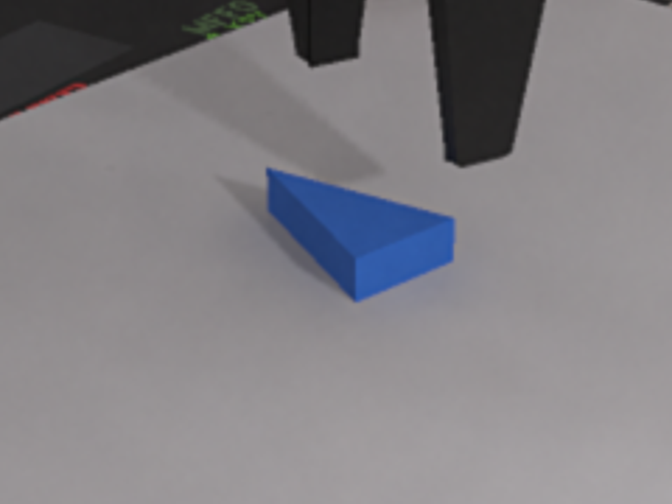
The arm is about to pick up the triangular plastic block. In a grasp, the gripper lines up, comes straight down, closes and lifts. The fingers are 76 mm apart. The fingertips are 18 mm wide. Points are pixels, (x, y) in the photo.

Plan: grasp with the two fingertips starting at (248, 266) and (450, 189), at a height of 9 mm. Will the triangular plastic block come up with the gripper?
Yes
